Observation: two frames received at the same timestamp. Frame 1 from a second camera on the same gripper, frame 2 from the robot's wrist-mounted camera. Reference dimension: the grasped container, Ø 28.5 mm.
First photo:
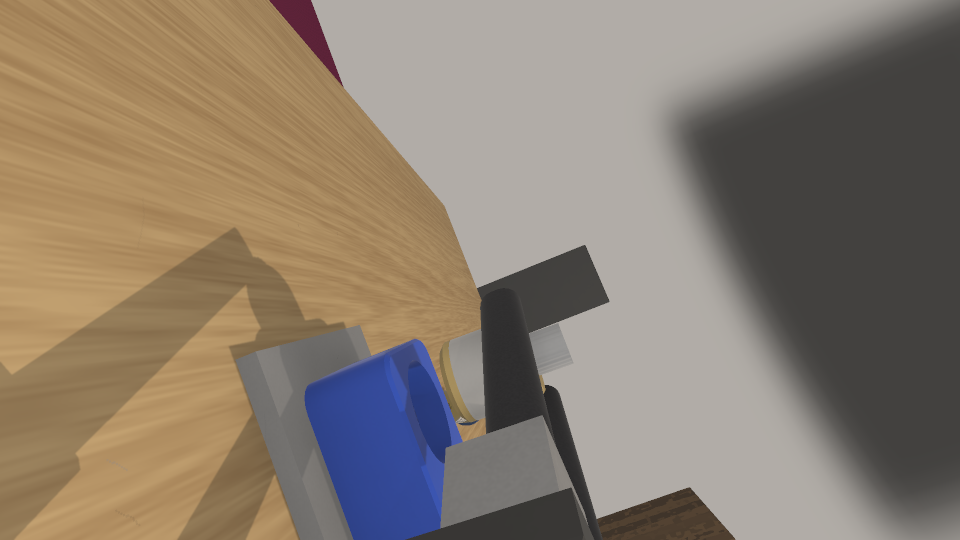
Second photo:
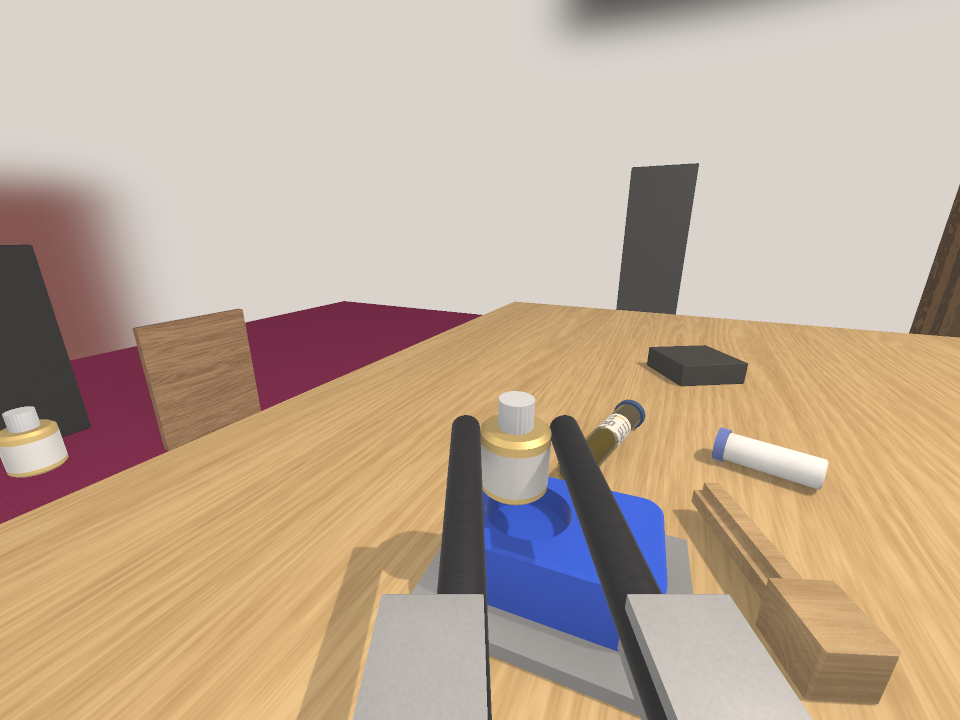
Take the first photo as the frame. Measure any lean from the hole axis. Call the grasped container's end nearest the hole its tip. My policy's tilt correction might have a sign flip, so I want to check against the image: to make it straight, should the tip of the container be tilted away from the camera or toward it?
The tip should be tilted toward the camera.
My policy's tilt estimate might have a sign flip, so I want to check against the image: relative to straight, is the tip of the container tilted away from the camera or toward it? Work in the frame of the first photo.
The tip is tilted away from the camera.
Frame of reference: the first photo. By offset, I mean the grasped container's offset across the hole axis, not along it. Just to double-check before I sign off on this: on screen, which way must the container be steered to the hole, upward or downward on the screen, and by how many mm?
Downward, 5.9 mm
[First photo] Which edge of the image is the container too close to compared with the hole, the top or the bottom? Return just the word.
top
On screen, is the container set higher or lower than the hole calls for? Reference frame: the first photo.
higher
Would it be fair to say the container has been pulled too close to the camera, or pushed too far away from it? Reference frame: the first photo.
pulled
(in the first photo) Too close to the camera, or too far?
Too close.
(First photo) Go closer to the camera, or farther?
Farther.
